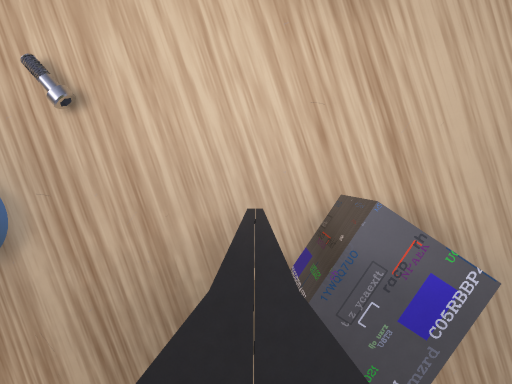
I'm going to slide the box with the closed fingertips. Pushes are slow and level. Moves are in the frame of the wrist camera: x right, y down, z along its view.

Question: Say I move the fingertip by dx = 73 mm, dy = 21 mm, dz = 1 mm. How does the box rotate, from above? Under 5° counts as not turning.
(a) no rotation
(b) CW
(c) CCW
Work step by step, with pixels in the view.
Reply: The push goes from (255, 214) to (419, 261).
In the view, it goes mostly right.
The center of mass is at (370, 286). Projected to the push's height, it's at (386, 301).
The push's line passes above the center of mass.
Pushing right, above the center of mass, turns it clockwise.
Answer: b

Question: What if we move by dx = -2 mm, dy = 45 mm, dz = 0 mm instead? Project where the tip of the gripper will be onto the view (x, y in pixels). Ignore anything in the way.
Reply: (249, 316)

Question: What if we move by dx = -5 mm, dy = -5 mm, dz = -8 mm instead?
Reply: (242, 204)
